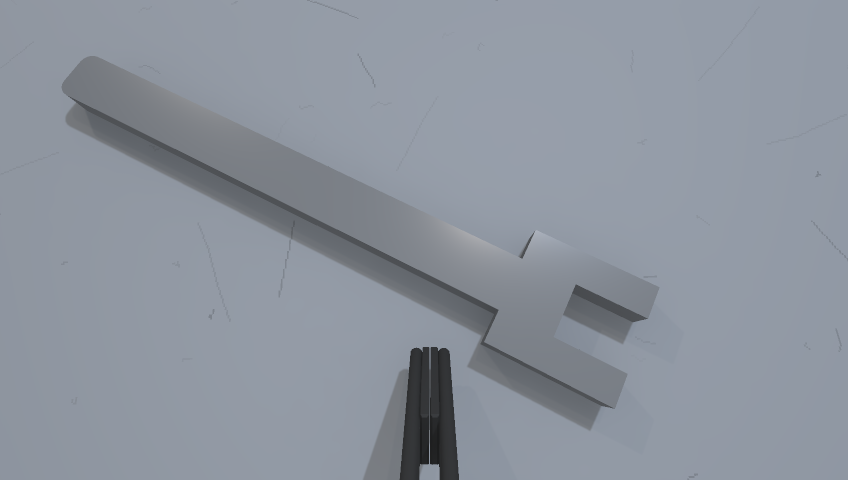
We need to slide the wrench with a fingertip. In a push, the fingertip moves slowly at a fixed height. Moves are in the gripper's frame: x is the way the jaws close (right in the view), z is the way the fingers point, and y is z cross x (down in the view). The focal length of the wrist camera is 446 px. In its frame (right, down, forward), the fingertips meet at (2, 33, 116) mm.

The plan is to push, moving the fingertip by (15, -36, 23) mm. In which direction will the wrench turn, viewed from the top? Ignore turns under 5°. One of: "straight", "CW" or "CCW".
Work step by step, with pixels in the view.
The push goes from (430, 367) to (484, 212).
In the view, it goes mostly up.
The center of mass is at (355, 212).
The push's line passes right of the center of mass.
Pushing up, right of the center of mass, turns it counterclockwise.
Answer: CCW

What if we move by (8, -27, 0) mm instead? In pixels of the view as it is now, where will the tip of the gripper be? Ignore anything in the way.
(464, 268)

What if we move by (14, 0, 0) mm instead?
(484, 367)
